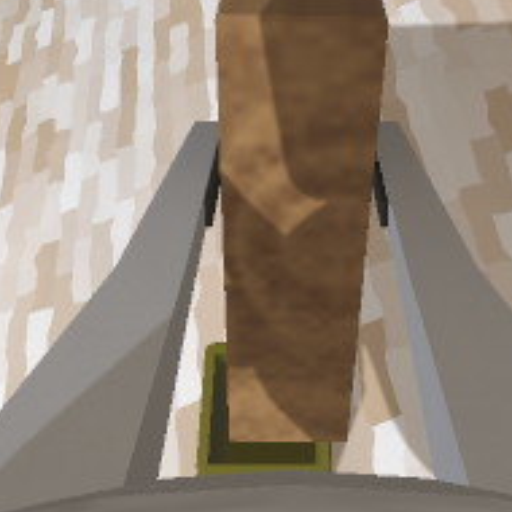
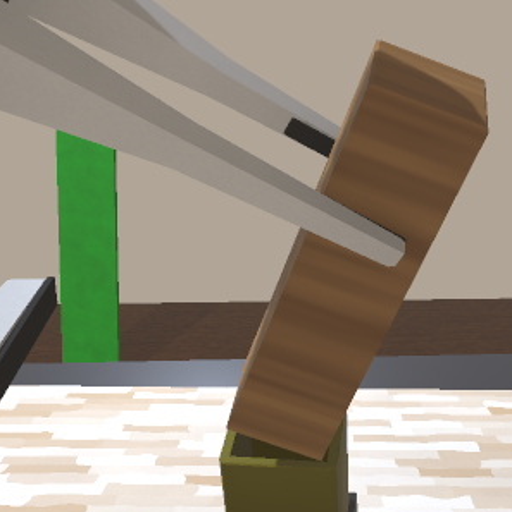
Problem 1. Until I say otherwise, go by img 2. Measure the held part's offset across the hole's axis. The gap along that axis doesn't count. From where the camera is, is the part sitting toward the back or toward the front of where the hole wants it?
front
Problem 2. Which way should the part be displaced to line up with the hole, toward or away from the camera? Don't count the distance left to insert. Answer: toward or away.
away
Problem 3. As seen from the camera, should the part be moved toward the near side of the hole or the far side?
far
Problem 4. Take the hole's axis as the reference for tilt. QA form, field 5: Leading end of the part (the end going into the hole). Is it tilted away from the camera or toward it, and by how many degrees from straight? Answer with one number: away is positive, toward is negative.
6°
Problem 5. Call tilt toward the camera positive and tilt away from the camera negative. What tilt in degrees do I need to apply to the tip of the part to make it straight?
+6°
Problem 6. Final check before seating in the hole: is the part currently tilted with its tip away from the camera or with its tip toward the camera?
It is tilted with its tip 6° away from the camera.
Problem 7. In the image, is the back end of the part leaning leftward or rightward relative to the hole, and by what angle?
Rightward, 21°
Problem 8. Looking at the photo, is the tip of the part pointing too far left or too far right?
It's pointing too far left.
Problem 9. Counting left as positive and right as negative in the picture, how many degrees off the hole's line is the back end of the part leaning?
-21°
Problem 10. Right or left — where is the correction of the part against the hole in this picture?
Right
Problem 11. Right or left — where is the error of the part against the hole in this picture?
Left
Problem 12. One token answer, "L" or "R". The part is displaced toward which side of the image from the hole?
L
